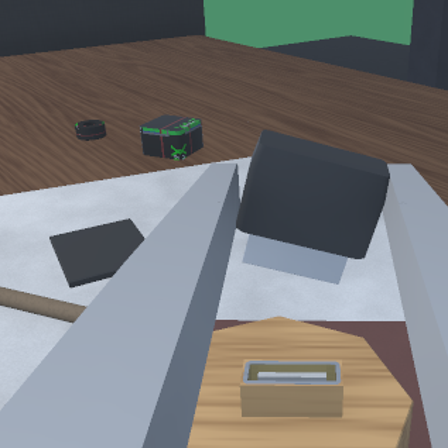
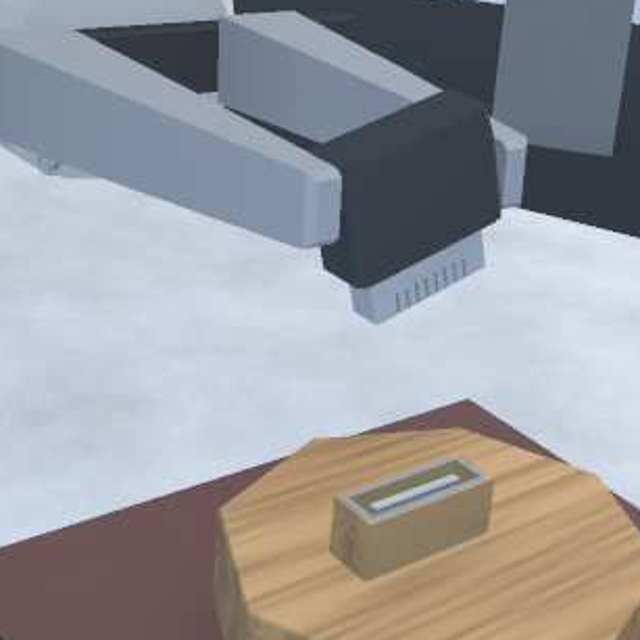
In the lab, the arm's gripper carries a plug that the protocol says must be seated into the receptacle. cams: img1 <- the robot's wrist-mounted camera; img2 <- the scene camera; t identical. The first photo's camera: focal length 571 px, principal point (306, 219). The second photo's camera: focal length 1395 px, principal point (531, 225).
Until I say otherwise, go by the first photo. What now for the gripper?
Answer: Swing the plug's upper end 14.8° left, pivoting on its lower end. Shift the plug 4 mm away from the camera. Then slide it straight in.
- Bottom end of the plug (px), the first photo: (291, 267)
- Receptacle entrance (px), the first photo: (292, 372)
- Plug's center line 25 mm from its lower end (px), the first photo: (319, 171)
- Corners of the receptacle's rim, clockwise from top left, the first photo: (249, 363), (335, 364), (336, 381), (247, 380)
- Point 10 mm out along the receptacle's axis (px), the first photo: (291, 342)
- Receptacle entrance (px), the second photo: (416, 487)
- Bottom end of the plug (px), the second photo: (420, 289)
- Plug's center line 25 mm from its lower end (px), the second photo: (403, 153)
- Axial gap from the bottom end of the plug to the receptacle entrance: 35 mm
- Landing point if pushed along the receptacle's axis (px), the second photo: (401, 476)
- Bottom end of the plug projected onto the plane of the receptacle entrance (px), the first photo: (292, 382)
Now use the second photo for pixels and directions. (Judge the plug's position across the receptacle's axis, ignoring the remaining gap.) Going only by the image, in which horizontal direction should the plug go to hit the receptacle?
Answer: Rightward
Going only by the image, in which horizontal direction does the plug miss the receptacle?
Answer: Leftward
